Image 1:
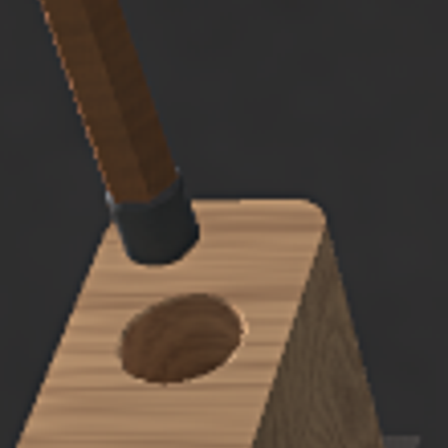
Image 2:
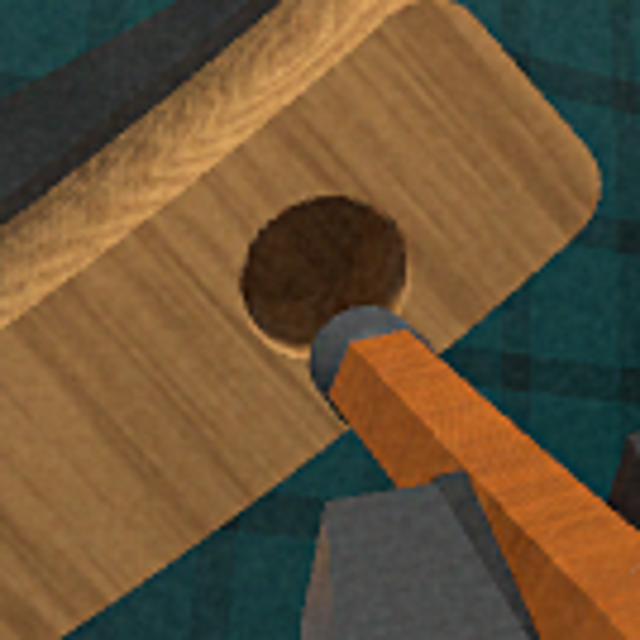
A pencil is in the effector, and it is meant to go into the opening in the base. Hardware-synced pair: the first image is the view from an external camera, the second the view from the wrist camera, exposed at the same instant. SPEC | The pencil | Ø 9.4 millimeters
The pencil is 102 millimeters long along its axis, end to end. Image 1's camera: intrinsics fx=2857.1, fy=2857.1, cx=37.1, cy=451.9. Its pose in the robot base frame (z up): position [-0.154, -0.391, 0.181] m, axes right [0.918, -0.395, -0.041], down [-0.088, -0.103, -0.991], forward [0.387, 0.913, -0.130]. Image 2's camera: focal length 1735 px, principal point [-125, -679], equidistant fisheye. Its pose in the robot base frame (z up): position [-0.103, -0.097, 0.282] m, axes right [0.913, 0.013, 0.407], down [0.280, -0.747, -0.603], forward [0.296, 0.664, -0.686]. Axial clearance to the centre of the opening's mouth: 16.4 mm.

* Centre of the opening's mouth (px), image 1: [180, 338]
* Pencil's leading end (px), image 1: [165, 247]
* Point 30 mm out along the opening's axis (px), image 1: [122, 151]
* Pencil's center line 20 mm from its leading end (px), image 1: [118, 114]
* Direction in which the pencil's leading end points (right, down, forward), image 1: [0.30, 0.74, 0.60]
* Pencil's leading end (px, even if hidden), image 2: [360, 355]
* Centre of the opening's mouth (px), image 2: [325, 278]
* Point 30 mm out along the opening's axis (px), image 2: [392, 368]
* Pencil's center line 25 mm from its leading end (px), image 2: [427, 427]
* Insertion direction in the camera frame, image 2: [0.07, 0.29, 0.95]
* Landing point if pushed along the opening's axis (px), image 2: [327, 307]
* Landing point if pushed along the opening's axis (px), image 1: [195, 347]
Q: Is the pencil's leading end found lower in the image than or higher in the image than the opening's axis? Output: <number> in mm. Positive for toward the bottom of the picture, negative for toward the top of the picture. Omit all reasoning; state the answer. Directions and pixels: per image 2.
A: 3.0
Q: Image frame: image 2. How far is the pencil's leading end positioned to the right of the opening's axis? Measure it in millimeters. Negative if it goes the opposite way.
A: 0.2
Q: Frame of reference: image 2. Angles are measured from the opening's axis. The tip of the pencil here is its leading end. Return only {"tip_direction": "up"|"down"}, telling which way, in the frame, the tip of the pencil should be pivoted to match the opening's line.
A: {"tip_direction": "up"}
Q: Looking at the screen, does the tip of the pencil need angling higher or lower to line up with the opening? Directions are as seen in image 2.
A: Higher
